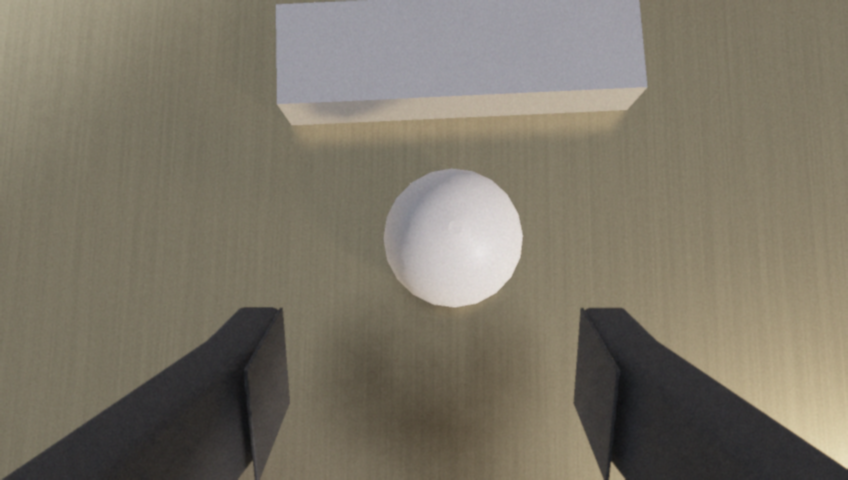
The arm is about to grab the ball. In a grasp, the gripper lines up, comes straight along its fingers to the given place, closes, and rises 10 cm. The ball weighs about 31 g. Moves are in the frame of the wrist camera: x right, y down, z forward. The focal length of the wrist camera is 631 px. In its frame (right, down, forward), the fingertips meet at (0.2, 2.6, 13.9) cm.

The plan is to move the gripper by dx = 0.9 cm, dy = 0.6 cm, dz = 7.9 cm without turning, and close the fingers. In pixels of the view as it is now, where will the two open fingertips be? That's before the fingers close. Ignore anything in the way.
(362, 330) and (547, 330)

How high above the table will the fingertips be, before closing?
1.4 cm

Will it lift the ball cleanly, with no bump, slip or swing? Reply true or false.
false

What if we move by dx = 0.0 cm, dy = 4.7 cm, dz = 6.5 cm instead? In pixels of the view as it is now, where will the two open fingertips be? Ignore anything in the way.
(330, 463) and (527, 464)

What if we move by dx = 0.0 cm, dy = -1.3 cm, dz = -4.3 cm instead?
(226, 322) and (644, 323)

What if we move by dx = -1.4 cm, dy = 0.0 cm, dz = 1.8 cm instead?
(247, 343) and (504, 343)

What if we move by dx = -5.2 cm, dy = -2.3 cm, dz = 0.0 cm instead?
(51, 252) and (340, 252)

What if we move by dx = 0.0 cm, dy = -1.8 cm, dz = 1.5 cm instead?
(300, 273) and (561, 273)

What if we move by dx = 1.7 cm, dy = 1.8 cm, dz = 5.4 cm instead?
(381, 381) and (591, 381)

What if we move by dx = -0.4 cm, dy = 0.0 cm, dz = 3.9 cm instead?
(300, 330) and (527, 331)

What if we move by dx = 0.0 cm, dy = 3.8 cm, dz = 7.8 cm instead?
(336, 423) and (521, 423)
